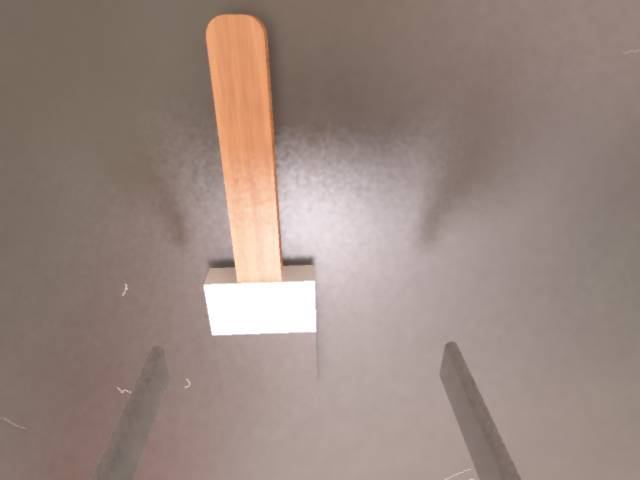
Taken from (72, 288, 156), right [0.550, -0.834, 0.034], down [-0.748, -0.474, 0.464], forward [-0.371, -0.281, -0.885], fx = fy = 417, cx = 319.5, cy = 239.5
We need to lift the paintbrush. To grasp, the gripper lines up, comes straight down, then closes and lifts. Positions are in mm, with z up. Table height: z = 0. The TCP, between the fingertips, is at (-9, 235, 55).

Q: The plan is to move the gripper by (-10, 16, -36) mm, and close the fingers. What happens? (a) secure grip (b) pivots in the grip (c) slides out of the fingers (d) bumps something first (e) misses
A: e

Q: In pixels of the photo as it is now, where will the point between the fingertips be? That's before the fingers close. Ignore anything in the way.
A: (257, 295)

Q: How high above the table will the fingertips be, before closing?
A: 18 mm

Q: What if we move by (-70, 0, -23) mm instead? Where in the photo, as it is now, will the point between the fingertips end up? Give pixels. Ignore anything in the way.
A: (218, 426)

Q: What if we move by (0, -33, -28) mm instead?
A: (374, 342)

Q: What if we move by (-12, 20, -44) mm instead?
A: (249, 283)

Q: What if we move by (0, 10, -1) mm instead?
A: (278, 346)
